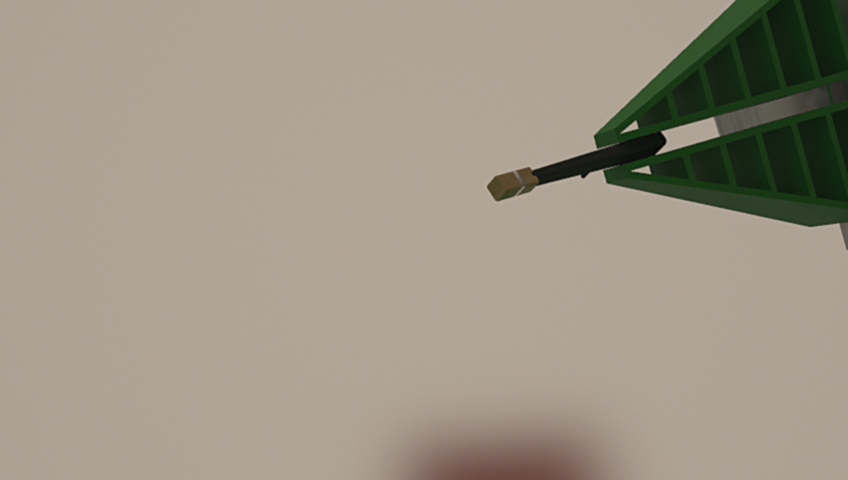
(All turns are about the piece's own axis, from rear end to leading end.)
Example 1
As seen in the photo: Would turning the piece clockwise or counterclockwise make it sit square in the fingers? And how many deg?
clockwise, 24.5 deg
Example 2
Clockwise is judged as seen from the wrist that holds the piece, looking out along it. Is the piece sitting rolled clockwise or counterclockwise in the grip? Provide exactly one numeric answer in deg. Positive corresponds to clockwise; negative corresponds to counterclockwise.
24.5
